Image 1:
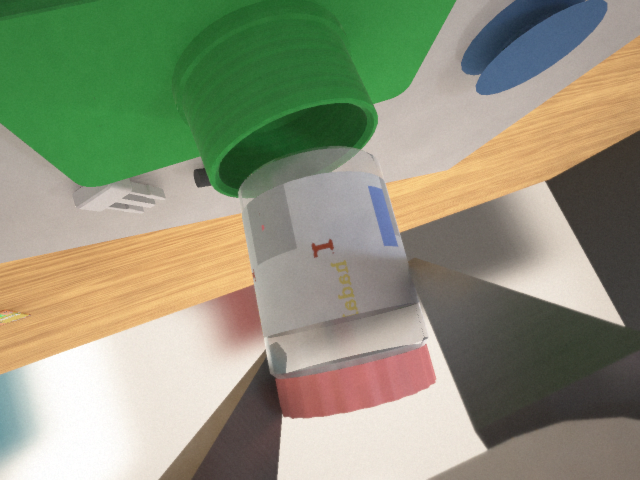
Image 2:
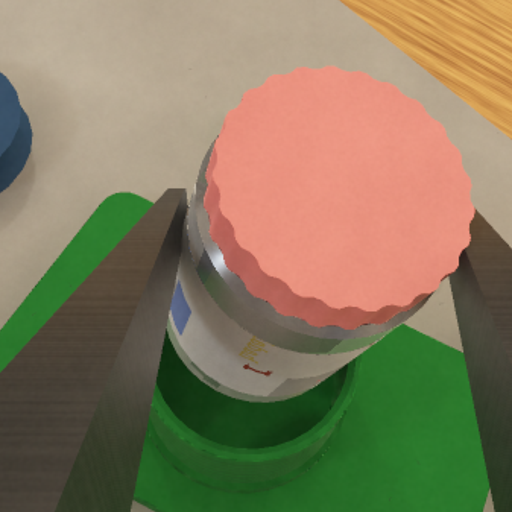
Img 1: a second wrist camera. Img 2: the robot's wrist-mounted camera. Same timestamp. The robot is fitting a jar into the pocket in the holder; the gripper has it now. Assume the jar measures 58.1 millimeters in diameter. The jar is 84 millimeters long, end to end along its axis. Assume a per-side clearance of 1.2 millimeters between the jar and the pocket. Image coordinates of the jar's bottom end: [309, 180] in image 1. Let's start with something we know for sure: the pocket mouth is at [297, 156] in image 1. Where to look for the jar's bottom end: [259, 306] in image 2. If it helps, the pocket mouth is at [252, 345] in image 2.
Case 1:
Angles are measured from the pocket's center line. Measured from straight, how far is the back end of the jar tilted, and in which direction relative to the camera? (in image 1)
4°, toward the camera
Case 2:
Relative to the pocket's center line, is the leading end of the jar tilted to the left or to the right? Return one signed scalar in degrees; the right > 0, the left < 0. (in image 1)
9
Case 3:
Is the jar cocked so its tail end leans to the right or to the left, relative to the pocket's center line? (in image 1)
Left
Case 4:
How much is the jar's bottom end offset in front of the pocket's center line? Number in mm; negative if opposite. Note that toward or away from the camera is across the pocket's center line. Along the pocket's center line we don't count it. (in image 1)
-9.8
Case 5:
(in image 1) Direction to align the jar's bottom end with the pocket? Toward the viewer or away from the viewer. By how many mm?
Toward, 9.8 mm
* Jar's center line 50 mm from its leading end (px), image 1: [337, 301]
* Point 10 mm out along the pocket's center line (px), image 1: [306, 179]
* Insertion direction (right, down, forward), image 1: [-0.38, -0.91, 0.19]
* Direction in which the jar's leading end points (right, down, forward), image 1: [-0.22, -0.94, 0.25]
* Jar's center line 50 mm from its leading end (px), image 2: [304, 243]
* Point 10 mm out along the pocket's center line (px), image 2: [255, 333]
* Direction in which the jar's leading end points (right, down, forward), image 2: [-0.28, 0.43, 0.86]
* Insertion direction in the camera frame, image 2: [-0.14, 0.53, 0.84]
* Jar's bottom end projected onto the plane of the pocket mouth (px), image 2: [257, 316]
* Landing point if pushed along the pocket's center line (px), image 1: [302, 165]
